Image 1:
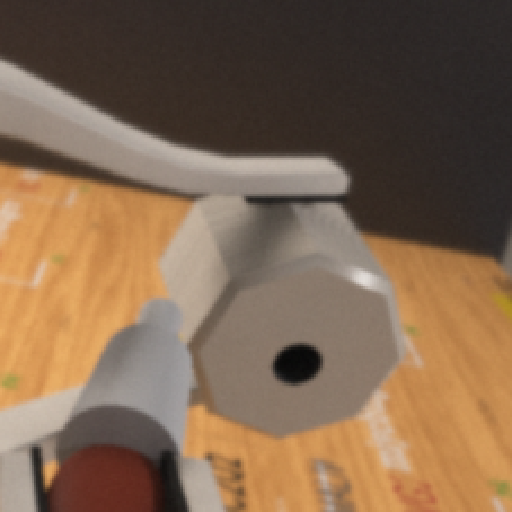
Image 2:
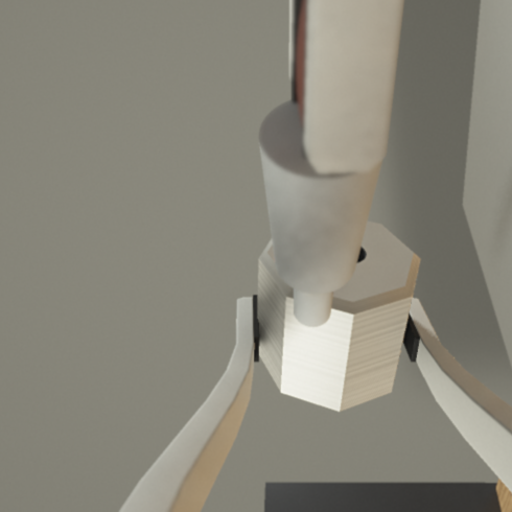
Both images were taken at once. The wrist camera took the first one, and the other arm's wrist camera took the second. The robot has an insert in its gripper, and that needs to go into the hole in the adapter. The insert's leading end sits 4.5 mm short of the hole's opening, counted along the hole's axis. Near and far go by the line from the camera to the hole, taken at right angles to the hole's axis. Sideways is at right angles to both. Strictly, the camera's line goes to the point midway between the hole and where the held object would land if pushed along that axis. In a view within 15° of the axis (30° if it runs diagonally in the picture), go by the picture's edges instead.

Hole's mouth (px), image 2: (348, 252)
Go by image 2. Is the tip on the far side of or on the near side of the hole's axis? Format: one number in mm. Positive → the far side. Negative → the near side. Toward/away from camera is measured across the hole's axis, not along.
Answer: -24.3
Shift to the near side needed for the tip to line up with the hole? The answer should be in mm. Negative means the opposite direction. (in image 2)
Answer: -24.3
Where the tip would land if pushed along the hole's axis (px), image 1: (156, 301)
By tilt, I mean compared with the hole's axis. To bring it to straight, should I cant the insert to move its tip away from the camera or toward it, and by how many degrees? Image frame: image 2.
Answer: Tip toward the camera, 17.2°
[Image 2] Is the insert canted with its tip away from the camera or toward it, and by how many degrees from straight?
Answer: Tip away from the camera, 17.2°
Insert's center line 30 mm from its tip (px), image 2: (319, 189)
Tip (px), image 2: (312, 311)
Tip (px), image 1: (161, 316)
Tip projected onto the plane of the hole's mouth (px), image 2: (310, 330)
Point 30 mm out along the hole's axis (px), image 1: (356, 490)
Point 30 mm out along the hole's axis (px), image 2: (365, 117)
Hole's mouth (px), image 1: (297, 364)
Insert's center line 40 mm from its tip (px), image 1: (116, 463)
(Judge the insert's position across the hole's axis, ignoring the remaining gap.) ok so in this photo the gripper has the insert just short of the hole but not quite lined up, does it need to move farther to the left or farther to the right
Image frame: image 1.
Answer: farther to the right
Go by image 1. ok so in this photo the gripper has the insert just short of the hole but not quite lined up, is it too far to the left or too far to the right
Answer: too far to the left
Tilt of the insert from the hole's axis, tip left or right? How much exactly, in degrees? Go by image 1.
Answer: Right, 13.2°
